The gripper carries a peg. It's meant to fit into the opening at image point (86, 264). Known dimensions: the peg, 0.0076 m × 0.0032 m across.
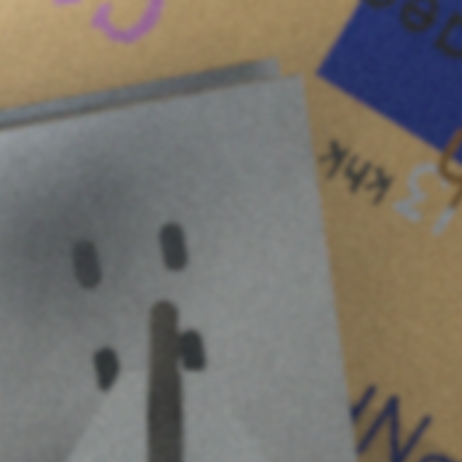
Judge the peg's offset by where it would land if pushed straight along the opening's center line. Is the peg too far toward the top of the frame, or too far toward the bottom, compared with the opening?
Too far toward the top
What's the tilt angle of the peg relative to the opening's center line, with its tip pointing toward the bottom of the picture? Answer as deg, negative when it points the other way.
-1
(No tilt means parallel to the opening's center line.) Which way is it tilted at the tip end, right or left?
right
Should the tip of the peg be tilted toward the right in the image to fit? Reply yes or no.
no
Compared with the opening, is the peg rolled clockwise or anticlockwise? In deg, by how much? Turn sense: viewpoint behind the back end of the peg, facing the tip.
Clockwise, 9°
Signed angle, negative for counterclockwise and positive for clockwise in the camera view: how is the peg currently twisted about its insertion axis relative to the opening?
9°
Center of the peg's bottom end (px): [164, 332]
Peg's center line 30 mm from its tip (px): [165, 444]
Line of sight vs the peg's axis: 20°
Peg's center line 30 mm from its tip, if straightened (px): [204, 436]
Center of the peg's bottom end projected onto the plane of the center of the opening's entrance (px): [102, 172]
